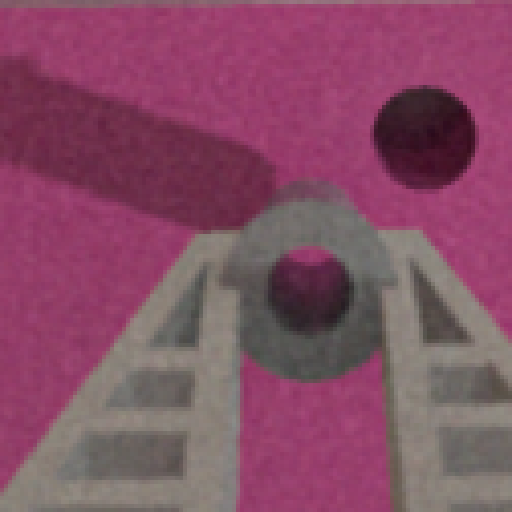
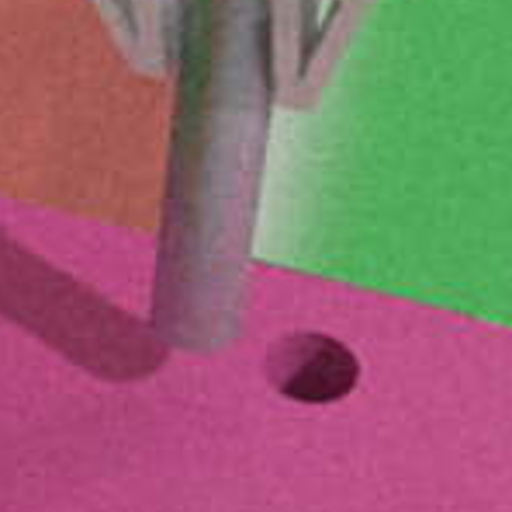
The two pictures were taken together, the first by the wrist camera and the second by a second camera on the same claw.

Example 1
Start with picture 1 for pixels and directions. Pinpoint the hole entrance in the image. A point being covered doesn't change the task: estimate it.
(424, 138)
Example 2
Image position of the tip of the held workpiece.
(310, 229)
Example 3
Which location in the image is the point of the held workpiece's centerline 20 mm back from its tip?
(309, 261)
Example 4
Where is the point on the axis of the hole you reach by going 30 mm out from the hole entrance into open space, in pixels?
(455, 230)
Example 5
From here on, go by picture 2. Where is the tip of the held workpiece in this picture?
(194, 324)
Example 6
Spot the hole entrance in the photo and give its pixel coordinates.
(310, 366)
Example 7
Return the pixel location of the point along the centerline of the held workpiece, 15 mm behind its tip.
(213, 176)
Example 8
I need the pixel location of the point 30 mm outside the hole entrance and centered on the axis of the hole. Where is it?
(351, 101)
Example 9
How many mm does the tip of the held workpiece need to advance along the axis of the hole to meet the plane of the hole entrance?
7.2 mm
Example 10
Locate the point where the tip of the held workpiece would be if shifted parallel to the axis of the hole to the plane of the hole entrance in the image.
(189, 382)
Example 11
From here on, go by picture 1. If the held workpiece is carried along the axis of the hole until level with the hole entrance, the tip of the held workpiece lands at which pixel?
(309, 207)
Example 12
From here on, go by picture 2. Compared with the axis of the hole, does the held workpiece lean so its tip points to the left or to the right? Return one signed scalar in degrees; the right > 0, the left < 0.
-1
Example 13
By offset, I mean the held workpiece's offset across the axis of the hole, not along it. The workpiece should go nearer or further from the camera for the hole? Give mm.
Further, 3.9 mm.
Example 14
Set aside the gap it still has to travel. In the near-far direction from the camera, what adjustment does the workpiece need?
Move it farther from the camera.
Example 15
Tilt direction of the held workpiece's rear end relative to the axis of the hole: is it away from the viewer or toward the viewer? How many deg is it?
8 degrees away
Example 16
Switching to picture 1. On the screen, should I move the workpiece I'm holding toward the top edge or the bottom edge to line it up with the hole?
top
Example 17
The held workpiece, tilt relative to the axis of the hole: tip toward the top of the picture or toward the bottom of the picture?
Down
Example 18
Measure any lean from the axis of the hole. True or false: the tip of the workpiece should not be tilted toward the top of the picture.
False
